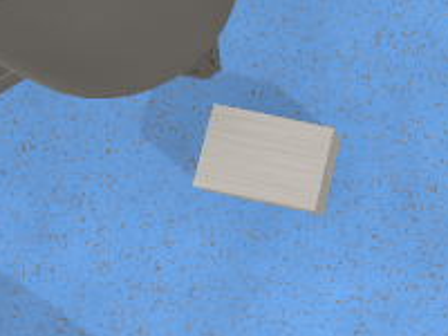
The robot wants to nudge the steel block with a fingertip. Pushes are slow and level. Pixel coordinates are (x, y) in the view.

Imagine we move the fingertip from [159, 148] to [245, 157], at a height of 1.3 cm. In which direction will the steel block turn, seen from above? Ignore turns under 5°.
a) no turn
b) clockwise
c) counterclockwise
a
